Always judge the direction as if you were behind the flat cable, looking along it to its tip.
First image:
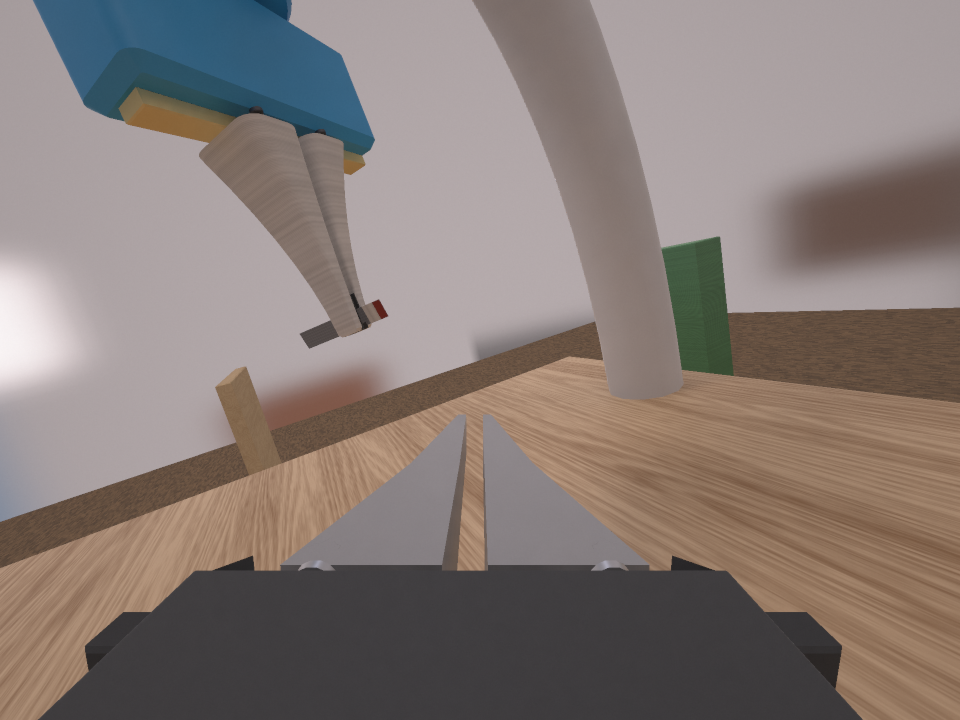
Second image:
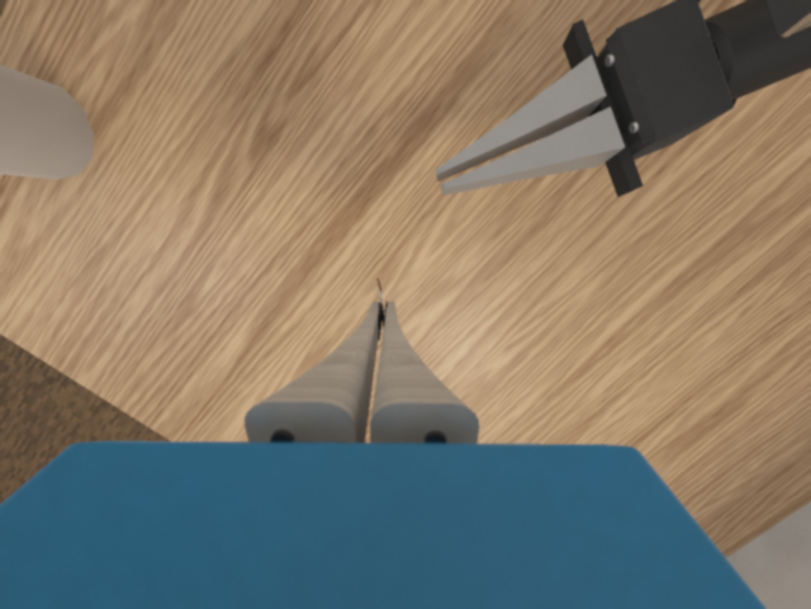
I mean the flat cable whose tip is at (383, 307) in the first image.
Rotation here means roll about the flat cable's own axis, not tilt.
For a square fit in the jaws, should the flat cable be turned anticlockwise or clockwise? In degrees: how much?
anticlockwise, 12.9 degrees
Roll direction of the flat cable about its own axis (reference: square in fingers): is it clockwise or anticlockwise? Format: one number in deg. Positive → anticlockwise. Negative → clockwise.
-12.9
